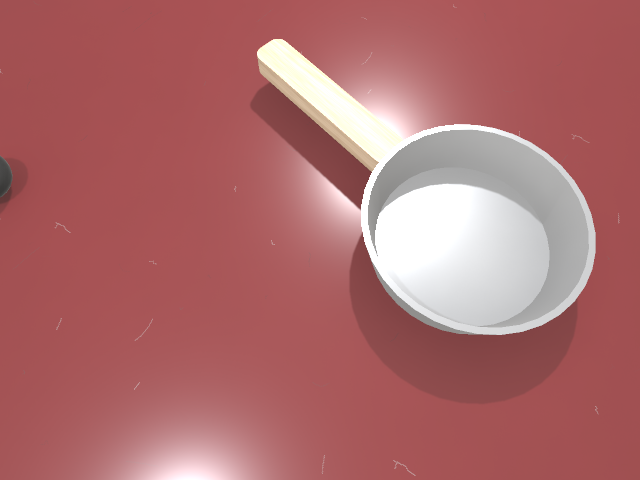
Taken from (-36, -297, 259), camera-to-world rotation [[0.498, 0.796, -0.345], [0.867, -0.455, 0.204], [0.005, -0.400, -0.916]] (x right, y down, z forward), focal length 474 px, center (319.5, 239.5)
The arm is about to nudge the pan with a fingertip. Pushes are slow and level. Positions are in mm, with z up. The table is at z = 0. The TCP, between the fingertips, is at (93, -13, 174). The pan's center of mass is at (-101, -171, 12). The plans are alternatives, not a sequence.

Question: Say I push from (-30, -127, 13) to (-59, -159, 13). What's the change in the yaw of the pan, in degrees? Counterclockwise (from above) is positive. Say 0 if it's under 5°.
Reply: -10

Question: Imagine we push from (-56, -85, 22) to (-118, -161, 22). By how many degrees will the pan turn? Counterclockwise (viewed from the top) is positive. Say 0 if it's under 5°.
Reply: 19

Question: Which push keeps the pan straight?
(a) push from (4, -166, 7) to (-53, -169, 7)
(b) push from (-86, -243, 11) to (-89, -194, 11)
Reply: (a)

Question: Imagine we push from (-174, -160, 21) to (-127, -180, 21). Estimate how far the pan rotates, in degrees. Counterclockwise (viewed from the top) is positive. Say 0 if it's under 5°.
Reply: 11

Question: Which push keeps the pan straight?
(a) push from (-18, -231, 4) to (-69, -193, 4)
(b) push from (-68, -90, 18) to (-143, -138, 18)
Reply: (a)

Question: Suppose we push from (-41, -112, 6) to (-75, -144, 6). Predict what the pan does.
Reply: It slides along with almost no turn.
